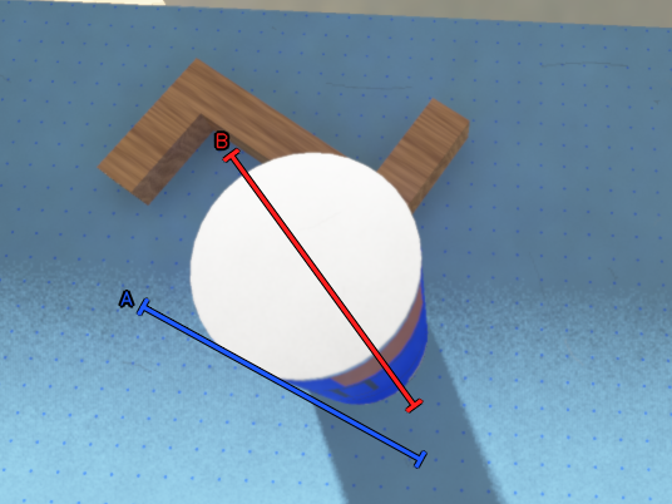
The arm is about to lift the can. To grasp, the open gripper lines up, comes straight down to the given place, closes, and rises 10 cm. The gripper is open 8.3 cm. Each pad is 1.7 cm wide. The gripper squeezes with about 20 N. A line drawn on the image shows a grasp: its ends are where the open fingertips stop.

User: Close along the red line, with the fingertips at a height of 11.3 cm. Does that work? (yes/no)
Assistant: yes
